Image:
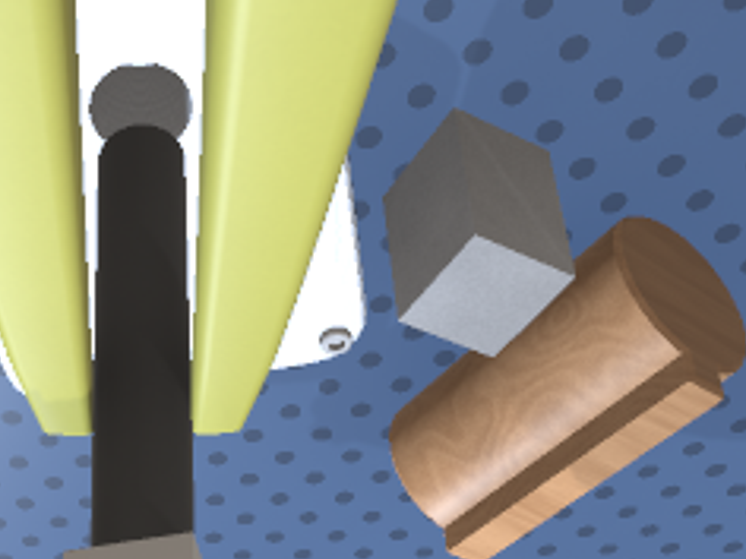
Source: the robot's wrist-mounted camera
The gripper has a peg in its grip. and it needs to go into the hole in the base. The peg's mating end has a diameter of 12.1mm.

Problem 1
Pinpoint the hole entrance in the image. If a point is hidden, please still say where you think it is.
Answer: [140, 109]

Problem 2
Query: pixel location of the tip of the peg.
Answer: [141, 162]

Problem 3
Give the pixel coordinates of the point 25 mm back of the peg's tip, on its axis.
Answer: [141, 295]

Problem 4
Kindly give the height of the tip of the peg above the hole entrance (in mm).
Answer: 9

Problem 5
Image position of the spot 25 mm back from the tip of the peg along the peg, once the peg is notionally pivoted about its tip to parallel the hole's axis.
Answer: [141, 295]

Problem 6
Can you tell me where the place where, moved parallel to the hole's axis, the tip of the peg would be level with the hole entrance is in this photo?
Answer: [141, 118]

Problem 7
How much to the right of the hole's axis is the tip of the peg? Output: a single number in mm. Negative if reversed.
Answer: 0

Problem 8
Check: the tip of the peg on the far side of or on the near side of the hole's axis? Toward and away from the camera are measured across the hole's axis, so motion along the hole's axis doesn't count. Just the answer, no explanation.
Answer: far side
